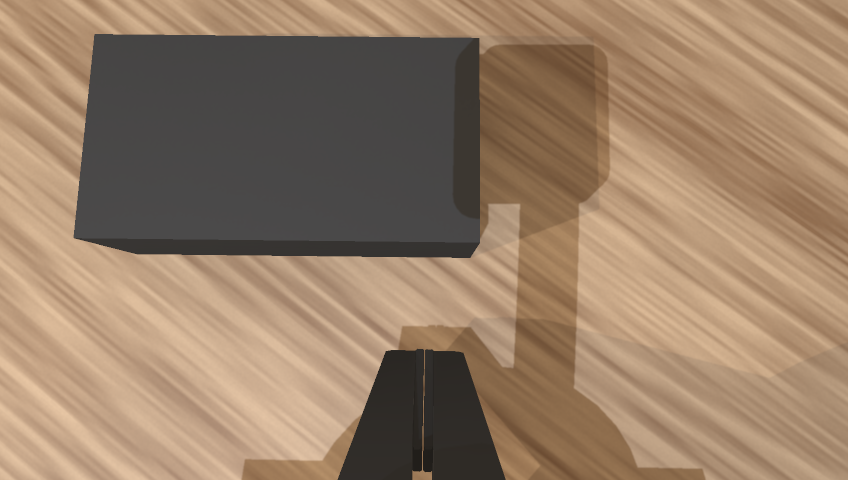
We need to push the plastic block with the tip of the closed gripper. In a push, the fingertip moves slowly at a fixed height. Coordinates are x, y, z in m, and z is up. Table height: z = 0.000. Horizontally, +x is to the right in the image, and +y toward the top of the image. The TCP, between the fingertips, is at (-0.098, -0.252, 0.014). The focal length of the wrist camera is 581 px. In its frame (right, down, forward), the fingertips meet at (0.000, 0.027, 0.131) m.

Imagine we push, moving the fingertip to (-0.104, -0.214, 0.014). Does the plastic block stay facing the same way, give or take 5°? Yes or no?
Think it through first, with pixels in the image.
The push goes from (424, 360) to (398, 193).
In the image, it goes mostly up.
The center of mass is at (295, 153).
The push's line passes right of the center of mass.
Pushing up, right of the center of mass, turns it counterclockwise.
Answer: No

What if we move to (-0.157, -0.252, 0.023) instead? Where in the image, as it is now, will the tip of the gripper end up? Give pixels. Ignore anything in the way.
(141, 363)

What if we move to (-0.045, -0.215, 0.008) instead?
(638, 203)
